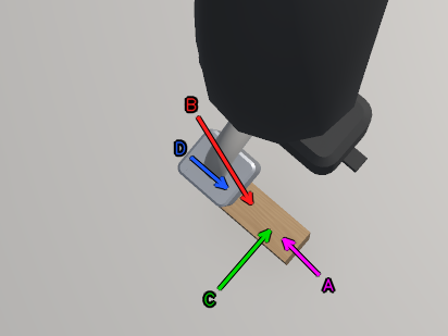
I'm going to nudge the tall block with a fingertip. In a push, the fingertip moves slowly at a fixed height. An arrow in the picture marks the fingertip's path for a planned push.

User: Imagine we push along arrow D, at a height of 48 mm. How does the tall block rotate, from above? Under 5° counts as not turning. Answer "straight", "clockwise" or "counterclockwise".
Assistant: straight
